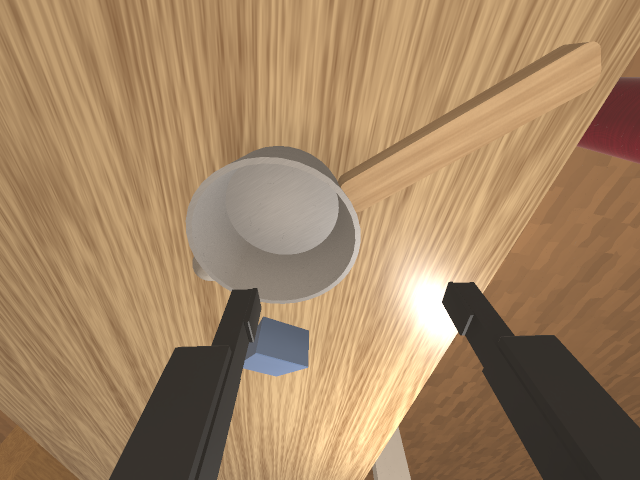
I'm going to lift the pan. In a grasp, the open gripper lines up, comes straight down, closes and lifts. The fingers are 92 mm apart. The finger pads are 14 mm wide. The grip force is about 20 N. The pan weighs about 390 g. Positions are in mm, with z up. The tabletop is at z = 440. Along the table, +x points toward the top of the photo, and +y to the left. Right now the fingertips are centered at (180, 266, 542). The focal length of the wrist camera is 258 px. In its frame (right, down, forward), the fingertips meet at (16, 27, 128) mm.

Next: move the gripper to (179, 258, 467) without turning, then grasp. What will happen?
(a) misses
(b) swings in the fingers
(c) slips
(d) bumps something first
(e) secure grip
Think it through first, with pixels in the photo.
Open fingertips: (288, 225) and (412, 222)
Their height above the table: 27 mm
Way in: clear.
The fingers overlap it by 26 mm from their tips.
Width at the pads: 5 mm
Once gripped, the pads press on it about 5° from head-on.
Weight: about 390 g
Center of mass: (293, 212), 43 mm horizontally from the middle of where it's gripped
The pads can hold that.
Answer: e

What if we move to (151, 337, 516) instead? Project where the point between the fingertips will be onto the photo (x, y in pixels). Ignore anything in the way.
(232, 300)

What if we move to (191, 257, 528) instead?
(367, 261)

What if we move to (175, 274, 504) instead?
(331, 258)

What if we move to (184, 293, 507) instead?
(300, 249)

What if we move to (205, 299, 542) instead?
(281, 255)

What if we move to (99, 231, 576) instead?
(411, 442)

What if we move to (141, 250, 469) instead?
(357, 265)

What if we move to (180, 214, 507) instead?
(430, 253)
